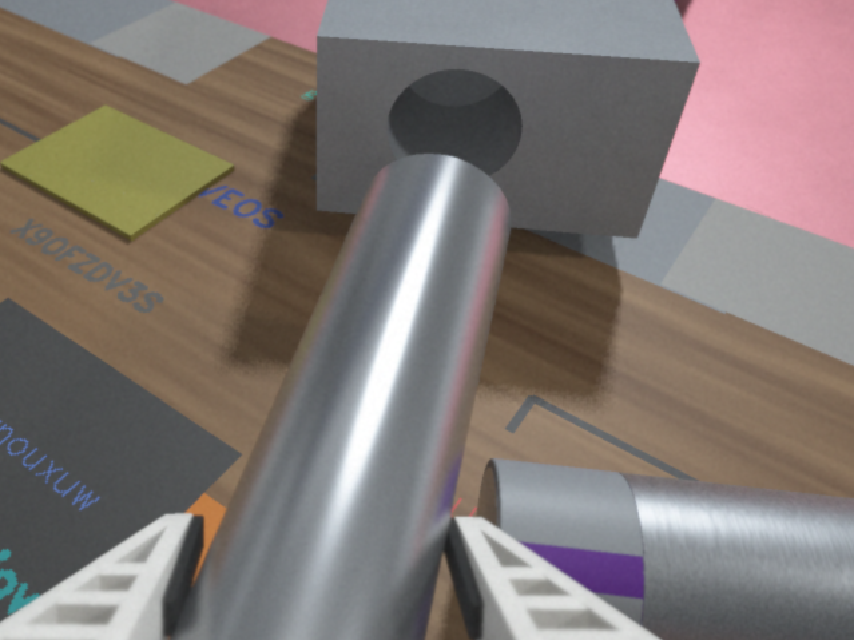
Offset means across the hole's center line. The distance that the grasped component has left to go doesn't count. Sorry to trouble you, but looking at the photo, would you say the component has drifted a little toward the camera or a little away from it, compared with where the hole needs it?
toward
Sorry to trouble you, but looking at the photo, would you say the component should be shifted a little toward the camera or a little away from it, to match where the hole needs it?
away
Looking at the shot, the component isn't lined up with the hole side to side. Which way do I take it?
Right
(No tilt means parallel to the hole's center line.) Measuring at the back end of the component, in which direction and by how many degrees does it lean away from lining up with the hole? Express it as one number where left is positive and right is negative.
+9°
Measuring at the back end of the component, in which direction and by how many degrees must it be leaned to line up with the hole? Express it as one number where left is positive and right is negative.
-9°
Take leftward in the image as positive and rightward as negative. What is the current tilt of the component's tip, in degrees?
-9°
